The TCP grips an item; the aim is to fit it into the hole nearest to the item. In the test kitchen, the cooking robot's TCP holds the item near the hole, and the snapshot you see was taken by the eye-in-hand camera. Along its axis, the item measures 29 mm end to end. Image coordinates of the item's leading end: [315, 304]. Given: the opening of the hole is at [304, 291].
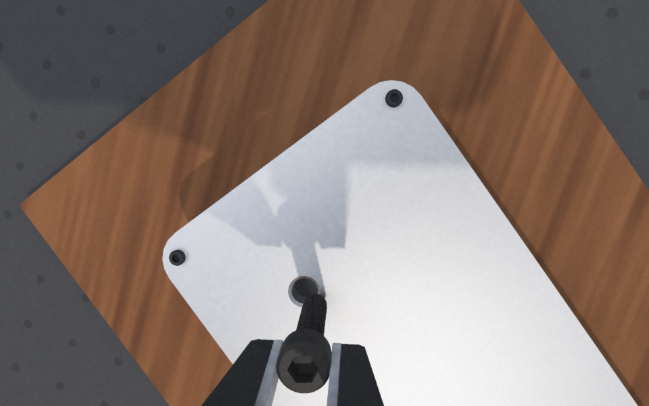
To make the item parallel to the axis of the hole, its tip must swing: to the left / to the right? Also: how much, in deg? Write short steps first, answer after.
Tip at [315, 304]
20 mm back along its center line: [307, 343]
If it were straight, that would be at [303, 343]
The difference has a component of 4.0 px to the right
At about 5.2 px/mm, that's 4.0 / 5.2 = 0.8 mm
Its rear end leans asin(0.8 / 20) = 2° that way, so its tip points to the left
Answer: Right, 2 degrees
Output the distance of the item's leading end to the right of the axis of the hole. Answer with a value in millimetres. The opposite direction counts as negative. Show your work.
Tip at [315, 304], hole at [304, 291]
Gap along the axis ≈ 2.6 mm
Pushed straight in, it lands at [316, 300]
Its miss has a component of 14.5 px to the right
Scale that way ≈ 3.95 px/mm
Offset = 14.5 / 3.95 = 3.7 mm
Answer: 3.7
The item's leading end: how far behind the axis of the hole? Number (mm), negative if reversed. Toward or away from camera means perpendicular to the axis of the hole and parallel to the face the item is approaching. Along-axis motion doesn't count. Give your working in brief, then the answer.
Tip at [315, 304], hole at [304, 291]
Gap along the axis ≈ 2.6 mm
Pushed straight in, it lands at [316, 300]
Its miss has a component of 4.2 px away from the viewer
Scale that way ≈ 3.8 px/mm
Offset = 4.2 / 3.8 = 1.1 mm
Answer: 1.1
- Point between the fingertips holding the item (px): [308, 349]
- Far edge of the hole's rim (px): [299, 304]
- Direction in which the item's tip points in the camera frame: [0.05, -0.10, 0.99]
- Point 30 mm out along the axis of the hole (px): [279, 350]
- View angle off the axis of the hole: 21 degrees
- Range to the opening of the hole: 9.7 cm
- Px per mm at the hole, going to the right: 4.0
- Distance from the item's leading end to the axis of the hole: 3.8 mm
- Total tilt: 2 degrees
